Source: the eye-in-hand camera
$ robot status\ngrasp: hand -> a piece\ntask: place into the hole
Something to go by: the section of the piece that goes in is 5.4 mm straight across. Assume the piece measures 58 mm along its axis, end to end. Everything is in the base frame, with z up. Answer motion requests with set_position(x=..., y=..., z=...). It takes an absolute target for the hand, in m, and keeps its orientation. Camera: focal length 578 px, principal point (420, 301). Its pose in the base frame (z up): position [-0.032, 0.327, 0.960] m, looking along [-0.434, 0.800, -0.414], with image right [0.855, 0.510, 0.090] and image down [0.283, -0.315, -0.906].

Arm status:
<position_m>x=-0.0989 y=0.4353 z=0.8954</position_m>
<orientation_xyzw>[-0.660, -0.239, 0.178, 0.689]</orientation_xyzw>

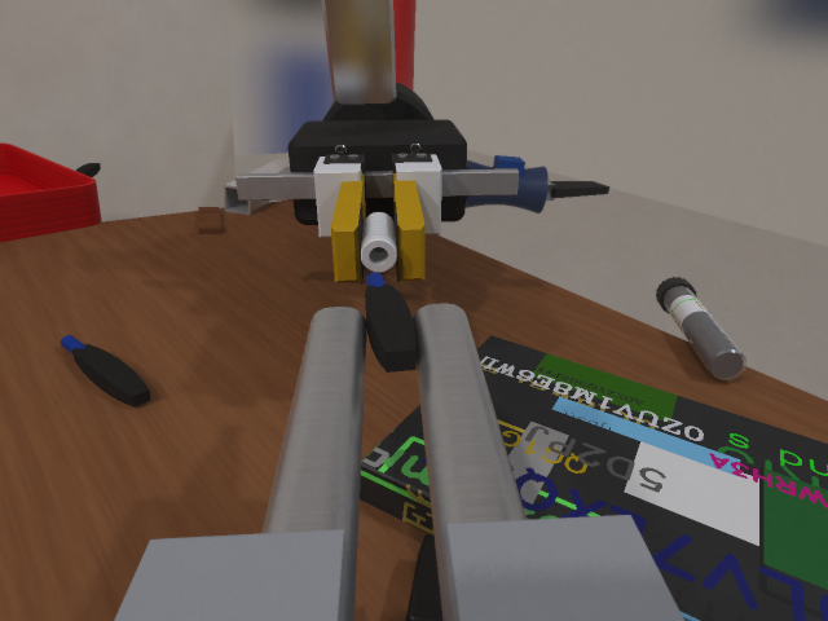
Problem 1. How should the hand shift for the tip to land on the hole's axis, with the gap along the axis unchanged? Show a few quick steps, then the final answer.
Now at x=-0.0989 y=0.4353 z=0.8954
Move by x=0.0009 y=0.0005 z=0.0035
x: -0.0989 + 0.0009 = -0.0980
y: 0.4353 + 0.0005 = 0.4358
z: 0.8954 + 0.0035 = 0.8989
So: set_position(x=-0.0980, y=0.4358, z=0.8989)
